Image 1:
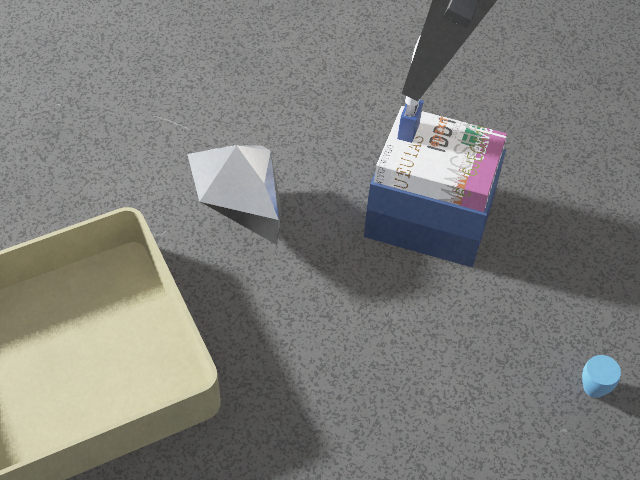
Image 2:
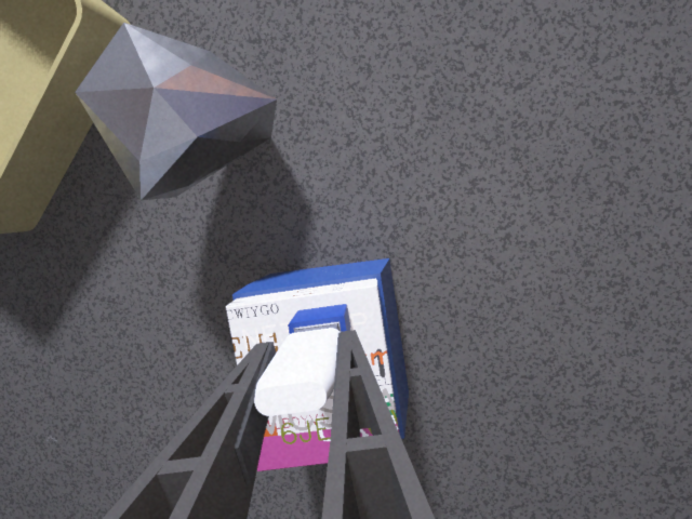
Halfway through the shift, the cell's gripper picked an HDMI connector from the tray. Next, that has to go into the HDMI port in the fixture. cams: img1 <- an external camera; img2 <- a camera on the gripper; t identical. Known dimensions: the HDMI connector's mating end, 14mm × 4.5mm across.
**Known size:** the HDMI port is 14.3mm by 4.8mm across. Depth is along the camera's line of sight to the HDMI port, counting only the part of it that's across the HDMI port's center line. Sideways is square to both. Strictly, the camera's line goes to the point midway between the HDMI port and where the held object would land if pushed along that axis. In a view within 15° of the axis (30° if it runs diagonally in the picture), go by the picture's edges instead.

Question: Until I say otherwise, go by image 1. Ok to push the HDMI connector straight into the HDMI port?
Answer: Yes. It's lined up and straight, so push it straight in.
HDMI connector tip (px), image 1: (412,108)
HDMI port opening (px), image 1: (412,108)
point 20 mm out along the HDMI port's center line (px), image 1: (416,82)
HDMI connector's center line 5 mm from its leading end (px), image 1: (413,102)
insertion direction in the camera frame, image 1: [-0.06, 0.67, 0.74]
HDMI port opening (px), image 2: (317,333)
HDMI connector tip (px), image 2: (317,333)
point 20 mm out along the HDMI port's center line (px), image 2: (309,354)
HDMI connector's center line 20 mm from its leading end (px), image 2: (308,354)
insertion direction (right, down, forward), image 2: [0.04, -0.12, 0.99]
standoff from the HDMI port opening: 0 mm
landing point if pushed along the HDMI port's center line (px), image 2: (317,333)
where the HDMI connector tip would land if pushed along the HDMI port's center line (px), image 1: (412,108)

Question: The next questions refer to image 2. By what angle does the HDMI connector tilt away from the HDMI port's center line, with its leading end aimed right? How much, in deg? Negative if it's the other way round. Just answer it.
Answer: 0.0

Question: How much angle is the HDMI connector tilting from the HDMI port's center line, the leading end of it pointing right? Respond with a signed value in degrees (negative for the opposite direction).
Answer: 0.0
